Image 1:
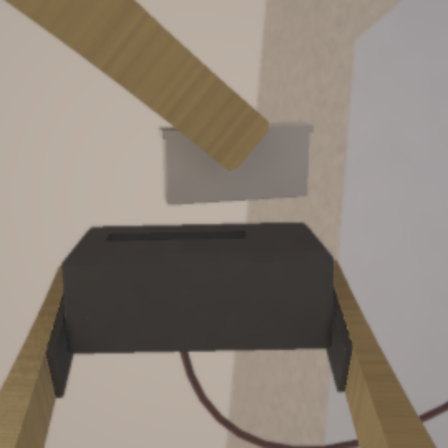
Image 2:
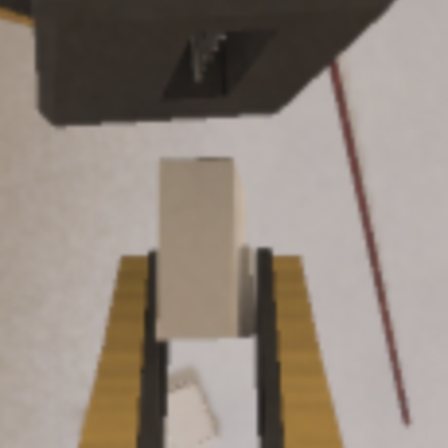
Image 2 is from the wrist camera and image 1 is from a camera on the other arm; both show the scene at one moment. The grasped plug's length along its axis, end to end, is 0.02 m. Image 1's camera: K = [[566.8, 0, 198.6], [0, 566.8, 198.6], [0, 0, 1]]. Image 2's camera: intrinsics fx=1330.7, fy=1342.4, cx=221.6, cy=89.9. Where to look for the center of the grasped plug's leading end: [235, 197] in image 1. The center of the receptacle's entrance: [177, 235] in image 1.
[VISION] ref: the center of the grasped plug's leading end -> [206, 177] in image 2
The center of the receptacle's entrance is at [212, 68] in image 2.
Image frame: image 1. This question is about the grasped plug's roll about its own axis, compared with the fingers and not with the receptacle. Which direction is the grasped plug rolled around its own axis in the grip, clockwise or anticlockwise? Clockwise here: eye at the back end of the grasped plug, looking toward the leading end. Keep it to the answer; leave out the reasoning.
Anticlockwise
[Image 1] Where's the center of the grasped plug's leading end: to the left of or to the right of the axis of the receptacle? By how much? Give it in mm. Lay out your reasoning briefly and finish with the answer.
Leading end at [235, 197], receptacle at [177, 235]
Gap along the axis ≈ 10.5 mm
Pushed straight in, it lands at [236, 234]
Its miss has a component of 58.8 px to the right
Scale that way ≈ 3.59 px/mm
Offset = 58.8 / 3.59 = 16.4 mm
So: Right, 16.4 mm
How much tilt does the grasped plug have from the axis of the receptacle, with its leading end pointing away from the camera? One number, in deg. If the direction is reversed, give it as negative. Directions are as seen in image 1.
4
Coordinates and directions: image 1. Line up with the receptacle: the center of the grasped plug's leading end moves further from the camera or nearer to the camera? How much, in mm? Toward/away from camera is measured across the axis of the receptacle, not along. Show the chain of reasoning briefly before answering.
Image 1: leading end at [235, 197], receptacle at [177, 235]
Image 2: leading end at [206, 177], receptacle at [212, 68]
Let g be the gap along the axis, d the offset away from image 1's camera, and s the offset to the right in image 1
s ≈ 16.4 mm
In image 1 it looks 10.1 mm out along the axis: 0.97 g + 0.25 d - 0.01 s = 10.1
In image 2 it looks -1.8 mm across the axis (right is positive): 0.99 d - 0.15 s = -1.8
Solving: g = 10.4 mm, d = 0.7 mm
So: Nearer, 0.7 mm
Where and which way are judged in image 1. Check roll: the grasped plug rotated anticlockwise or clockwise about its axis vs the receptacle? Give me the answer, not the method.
Anticlockwise
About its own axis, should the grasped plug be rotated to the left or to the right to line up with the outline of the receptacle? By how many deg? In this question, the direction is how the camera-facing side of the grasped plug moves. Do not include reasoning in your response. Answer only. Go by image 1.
Left, 10°
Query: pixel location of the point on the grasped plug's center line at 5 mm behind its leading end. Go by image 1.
[235, 179]
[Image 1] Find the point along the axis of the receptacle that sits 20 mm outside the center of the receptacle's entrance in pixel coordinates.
[175, 164]
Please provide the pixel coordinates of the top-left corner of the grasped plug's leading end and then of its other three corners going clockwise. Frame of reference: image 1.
[163, 197], [297, 189], [308, 196], [167, 205]
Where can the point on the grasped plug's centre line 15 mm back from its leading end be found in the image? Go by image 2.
[207, 299]
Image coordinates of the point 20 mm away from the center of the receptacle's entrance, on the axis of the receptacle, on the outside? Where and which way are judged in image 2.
[226, 245]
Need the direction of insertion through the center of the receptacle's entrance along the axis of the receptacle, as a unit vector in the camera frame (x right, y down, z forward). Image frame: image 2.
[-0.08, -0.98, 0.17]
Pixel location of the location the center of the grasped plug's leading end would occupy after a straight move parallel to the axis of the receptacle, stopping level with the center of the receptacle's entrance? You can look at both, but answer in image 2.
[200, 93]
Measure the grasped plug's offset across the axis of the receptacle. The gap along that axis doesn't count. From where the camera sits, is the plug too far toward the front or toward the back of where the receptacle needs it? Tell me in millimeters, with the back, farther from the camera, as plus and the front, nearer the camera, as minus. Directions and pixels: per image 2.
+16.3 mm
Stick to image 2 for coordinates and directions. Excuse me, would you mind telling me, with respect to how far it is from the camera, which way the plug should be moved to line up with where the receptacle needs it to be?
Nearer the camera
